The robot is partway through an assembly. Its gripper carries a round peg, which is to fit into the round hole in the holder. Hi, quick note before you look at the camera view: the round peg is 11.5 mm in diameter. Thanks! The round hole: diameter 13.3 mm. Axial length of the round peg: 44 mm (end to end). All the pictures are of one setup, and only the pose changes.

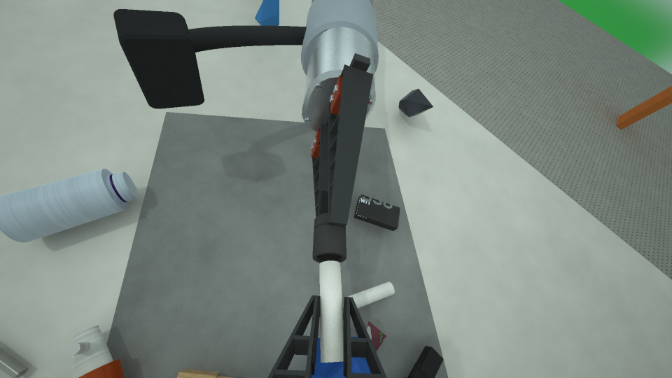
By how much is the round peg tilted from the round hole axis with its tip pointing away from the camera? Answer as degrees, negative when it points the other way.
0

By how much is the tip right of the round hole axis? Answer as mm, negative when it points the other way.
0.2

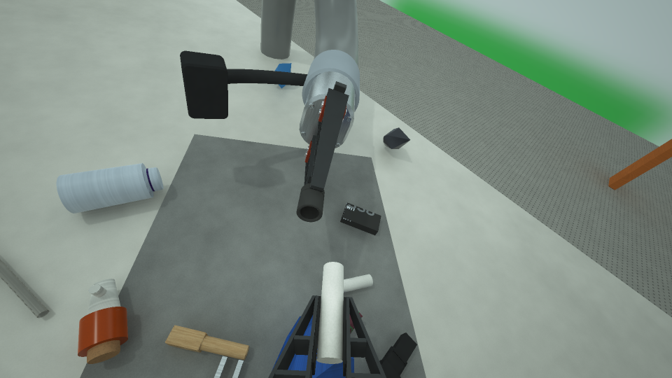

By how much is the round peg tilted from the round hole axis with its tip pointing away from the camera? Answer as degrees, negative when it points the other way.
-2

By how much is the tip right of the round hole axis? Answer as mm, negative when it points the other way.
18.5

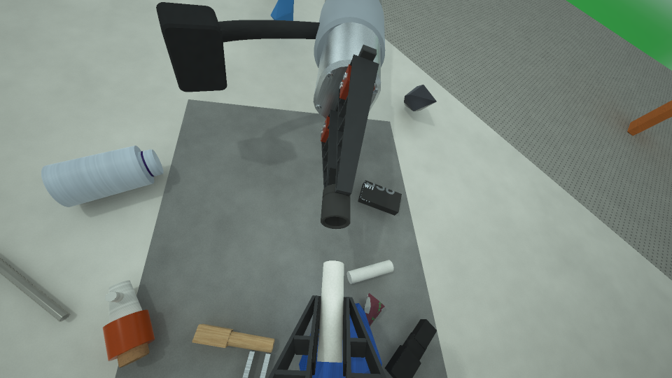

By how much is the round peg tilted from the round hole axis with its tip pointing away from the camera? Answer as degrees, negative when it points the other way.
0

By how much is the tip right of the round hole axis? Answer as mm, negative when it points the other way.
0.0
